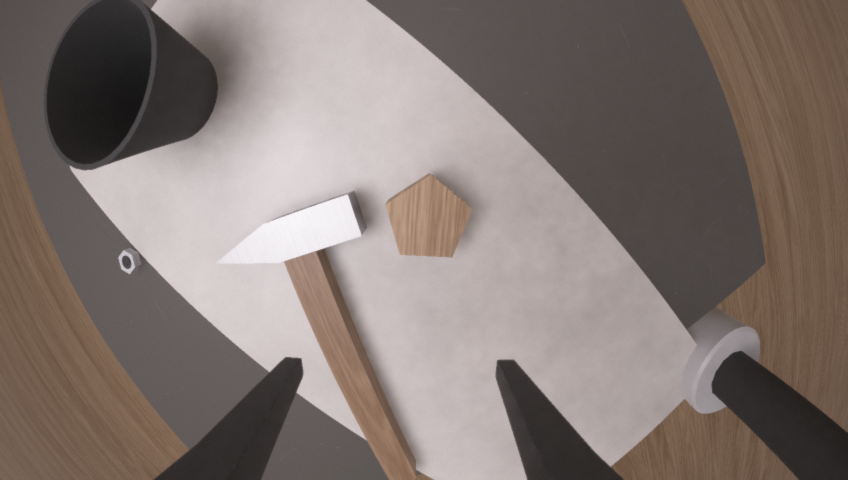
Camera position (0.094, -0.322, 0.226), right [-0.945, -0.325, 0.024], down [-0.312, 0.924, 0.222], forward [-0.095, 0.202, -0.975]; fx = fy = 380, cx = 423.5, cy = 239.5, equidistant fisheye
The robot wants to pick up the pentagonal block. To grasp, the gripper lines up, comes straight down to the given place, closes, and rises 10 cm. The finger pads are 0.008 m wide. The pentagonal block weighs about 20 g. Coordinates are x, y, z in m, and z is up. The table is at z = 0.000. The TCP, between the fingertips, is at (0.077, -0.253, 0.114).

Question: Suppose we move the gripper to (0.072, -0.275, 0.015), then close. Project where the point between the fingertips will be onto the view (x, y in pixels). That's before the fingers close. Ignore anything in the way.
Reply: (424, 246)

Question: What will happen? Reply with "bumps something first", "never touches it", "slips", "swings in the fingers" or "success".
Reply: success

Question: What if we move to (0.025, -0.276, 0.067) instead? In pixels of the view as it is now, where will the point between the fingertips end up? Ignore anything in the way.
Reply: (523, 301)

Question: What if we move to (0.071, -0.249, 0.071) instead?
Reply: (411, 329)
